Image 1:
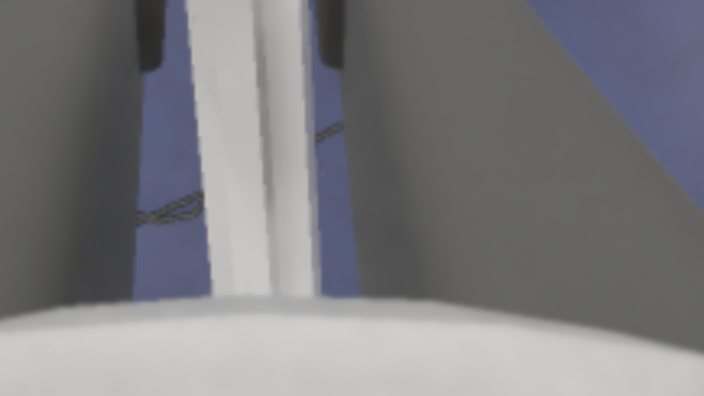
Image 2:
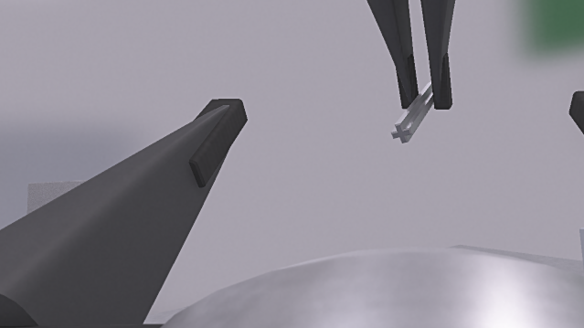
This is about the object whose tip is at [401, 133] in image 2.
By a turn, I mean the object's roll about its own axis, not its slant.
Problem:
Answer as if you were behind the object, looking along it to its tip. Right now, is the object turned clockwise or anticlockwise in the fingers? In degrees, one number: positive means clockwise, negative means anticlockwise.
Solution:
15
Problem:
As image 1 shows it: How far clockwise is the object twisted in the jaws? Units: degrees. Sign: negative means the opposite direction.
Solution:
15
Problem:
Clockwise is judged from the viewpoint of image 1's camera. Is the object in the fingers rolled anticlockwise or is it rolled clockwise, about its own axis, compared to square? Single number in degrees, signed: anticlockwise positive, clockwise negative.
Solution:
-15
